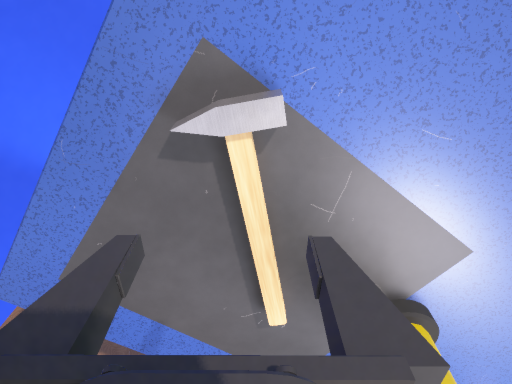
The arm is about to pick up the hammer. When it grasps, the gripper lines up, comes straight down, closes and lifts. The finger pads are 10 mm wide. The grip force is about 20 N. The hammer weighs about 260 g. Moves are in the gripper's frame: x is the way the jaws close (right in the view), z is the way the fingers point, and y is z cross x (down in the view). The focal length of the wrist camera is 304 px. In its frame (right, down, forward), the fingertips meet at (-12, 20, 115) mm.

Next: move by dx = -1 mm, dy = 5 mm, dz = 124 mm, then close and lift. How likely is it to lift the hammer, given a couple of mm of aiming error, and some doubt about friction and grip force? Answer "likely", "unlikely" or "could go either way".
could go either way
